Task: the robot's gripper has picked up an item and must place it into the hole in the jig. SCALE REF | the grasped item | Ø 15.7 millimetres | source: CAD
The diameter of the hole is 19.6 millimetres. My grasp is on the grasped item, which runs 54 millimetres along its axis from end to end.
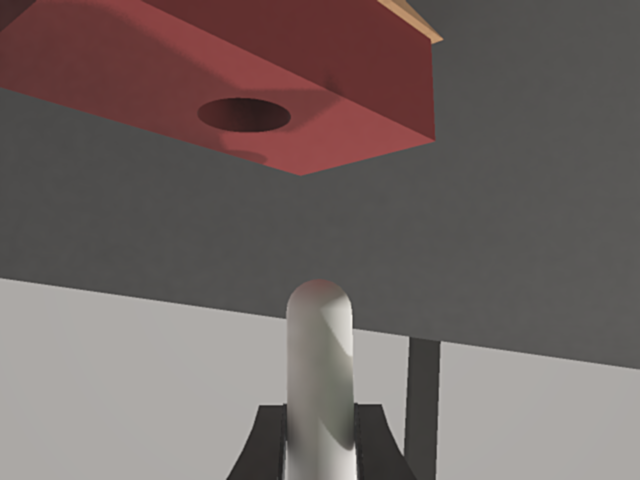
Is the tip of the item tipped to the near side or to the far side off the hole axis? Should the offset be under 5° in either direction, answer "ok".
ok
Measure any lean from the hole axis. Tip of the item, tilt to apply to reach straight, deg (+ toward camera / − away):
2.2°
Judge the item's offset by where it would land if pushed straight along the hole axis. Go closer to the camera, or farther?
Closer.
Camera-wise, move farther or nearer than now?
Nearer
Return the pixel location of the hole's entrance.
(244, 116)
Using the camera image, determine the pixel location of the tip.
(318, 280)
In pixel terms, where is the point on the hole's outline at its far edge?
(247, 132)
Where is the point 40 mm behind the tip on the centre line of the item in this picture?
(321, 453)
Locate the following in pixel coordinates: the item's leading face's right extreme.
(325, 280)
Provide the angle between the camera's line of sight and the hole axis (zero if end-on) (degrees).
68.7°
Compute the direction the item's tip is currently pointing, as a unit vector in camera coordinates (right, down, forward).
[-0.01, -0.98, 0.20]
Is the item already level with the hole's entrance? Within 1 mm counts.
No
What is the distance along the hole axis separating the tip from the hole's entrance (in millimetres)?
32 mm
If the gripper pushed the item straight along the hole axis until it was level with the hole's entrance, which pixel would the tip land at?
(317, 153)
